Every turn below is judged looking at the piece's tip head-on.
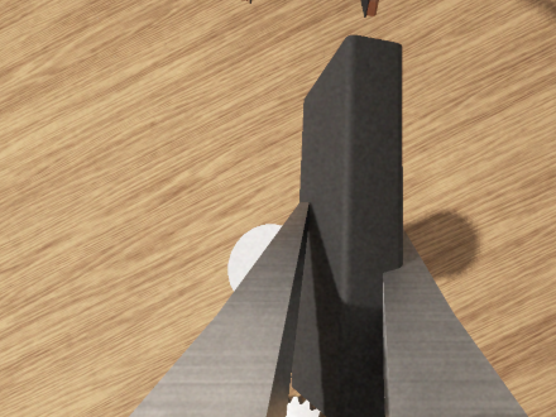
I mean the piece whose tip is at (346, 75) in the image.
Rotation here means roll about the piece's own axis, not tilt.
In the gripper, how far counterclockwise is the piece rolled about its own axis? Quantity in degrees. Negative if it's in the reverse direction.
+20
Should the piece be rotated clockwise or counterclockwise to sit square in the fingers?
Clockwise
